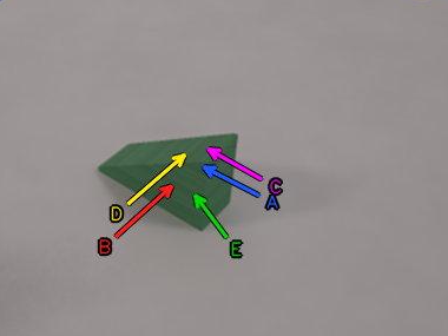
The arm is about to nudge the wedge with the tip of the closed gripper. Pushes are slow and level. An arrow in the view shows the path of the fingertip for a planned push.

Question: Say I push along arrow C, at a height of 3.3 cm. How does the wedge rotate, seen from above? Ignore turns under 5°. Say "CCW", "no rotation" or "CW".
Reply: CCW

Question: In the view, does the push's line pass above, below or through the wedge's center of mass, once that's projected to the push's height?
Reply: Above it

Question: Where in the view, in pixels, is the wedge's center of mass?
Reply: (177, 173)

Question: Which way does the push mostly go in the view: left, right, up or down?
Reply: left

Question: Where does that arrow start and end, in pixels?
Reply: From (260, 178) to (209, 149)
